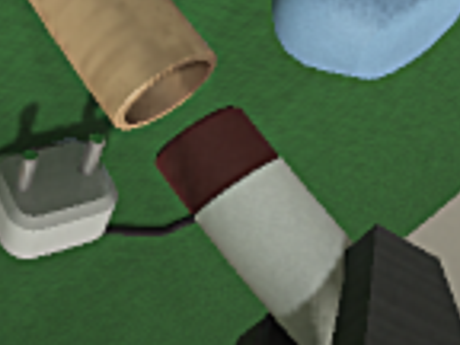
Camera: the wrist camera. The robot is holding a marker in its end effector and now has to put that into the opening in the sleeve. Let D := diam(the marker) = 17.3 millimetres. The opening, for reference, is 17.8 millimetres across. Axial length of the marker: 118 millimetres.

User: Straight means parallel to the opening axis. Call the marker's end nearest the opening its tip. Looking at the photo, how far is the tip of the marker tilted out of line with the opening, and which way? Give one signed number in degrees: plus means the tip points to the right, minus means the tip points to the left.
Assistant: 2°
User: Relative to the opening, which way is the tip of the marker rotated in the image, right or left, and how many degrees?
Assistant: Right, 2 degrees
